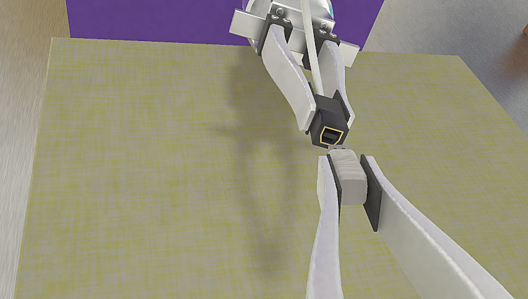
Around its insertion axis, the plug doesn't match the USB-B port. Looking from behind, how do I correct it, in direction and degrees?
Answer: Clockwise by 18°
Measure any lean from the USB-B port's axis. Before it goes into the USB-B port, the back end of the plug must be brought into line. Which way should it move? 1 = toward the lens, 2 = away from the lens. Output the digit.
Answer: 2
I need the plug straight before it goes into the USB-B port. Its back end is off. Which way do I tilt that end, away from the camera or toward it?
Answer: Away from the camera.
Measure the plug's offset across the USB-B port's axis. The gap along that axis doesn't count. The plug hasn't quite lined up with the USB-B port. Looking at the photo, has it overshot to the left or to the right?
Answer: It has overshot to the right.
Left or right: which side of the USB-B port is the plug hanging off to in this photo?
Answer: right
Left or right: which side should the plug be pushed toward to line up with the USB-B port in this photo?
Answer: left
